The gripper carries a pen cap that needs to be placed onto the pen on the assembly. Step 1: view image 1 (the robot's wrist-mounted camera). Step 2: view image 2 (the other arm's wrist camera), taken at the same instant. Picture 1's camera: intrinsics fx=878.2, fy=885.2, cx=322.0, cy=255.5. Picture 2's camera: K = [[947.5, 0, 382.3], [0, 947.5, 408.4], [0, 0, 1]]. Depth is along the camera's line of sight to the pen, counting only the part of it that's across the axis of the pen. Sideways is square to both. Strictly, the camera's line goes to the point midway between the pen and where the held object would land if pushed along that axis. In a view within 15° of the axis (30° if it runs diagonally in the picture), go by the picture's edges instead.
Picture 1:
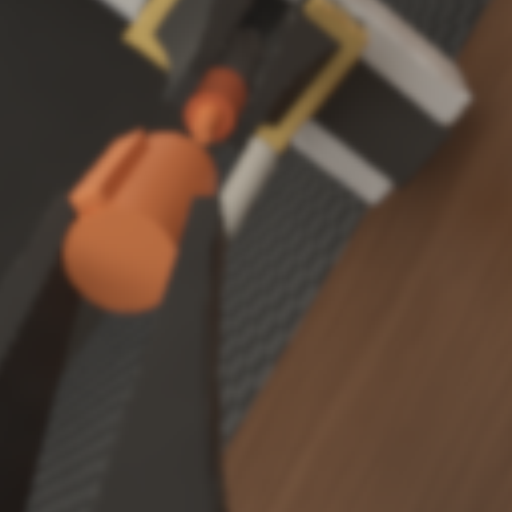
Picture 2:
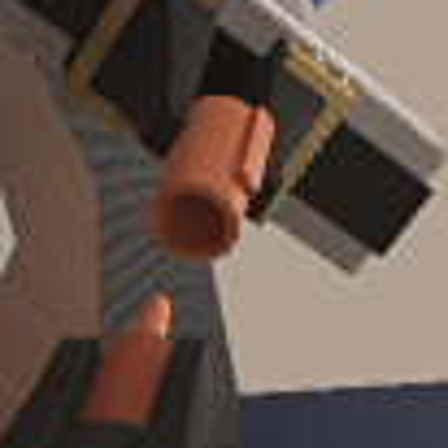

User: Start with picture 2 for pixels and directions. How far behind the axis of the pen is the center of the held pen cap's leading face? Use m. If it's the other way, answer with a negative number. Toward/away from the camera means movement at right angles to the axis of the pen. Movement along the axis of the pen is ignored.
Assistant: 0.0004
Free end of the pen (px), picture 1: [201, 135]
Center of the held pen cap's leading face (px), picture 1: [170, 177]
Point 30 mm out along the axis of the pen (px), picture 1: [169, 202]
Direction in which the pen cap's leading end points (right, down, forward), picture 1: [0.06, -0.43, 0.90]
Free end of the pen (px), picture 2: [158, 302]
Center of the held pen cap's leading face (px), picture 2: [192, 224]
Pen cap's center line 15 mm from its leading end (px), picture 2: [209, 173]
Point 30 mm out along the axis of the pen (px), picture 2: [193, 183]
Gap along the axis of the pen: 0.0201 m
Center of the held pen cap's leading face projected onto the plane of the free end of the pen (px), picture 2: [169, 308]
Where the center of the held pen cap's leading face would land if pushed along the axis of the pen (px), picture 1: [192, 135]
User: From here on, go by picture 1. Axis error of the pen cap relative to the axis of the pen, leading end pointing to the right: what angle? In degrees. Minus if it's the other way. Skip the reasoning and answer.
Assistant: 2
